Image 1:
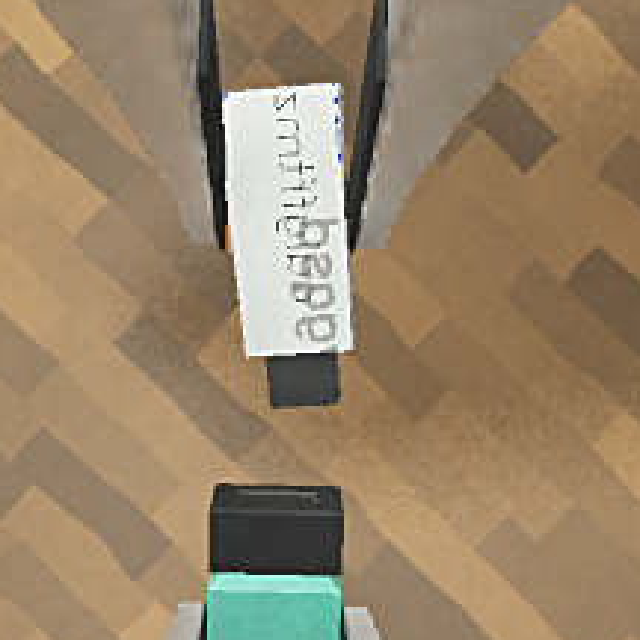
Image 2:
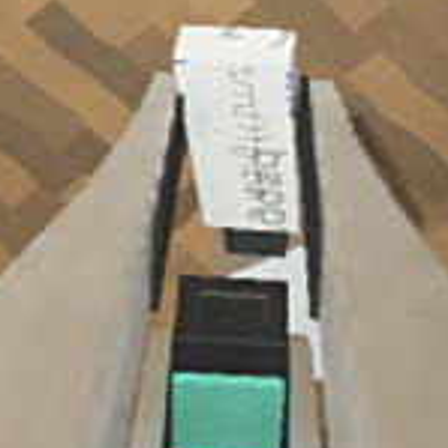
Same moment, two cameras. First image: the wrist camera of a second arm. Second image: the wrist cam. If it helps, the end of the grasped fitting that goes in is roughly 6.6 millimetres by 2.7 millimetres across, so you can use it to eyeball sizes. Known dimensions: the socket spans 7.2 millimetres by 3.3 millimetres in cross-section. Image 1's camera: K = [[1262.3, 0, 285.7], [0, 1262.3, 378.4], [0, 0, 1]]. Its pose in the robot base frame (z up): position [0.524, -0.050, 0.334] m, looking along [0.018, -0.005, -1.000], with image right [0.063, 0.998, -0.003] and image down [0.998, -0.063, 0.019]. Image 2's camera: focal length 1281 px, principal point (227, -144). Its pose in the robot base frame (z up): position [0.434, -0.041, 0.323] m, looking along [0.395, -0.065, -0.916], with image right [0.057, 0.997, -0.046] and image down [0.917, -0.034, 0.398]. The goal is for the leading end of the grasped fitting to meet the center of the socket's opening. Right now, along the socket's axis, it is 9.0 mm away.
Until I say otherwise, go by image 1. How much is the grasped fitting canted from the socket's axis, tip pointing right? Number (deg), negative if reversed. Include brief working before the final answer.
Tip at (305, 403)
20 mm back along its center line: (287, 195)
If it were straight, that would be at (312, 194)
The difference has a component of 24.4 px left
At about 10.72 px/mm, that's 24.4 / 10.72 = 2.3 mm
Its back end leans asin(2.3 / 20) = 7° that way, so its tip points right
Final answer: +7
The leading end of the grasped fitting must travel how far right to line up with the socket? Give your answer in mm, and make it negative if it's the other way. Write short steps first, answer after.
Tip at (305, 403), socket at (277, 496)
Gap along the axis ≈ 9.0 mm
Pushed straight in, it lands at (302, 493)
Its miss has a component of 25.4 px right
Scale that way ≈ 10.27 px/mm
Offset = 25.4 / 10.27 = 2.5 mm
Final answer: -2.5
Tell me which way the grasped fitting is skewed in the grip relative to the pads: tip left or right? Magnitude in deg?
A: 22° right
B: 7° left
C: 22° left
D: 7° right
D
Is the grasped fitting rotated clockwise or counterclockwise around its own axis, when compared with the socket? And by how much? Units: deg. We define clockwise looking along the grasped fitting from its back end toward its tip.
7° clockwise
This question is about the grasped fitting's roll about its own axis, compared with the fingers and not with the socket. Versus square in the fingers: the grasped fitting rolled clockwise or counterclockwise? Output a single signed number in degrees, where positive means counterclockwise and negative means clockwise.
-7
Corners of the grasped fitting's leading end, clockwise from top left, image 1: (273, 402), (340, 398), (338, 404), (269, 408)
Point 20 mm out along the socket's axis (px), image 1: (282, 291)
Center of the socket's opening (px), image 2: (232, 307)
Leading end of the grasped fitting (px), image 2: (257, 246)
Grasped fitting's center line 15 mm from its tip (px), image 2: (247, 151)
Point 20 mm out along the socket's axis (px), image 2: (237, 186)
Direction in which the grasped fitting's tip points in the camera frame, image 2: [0.09, 0.83, 0.56]
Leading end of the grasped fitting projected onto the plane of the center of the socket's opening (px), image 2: (254, 298)
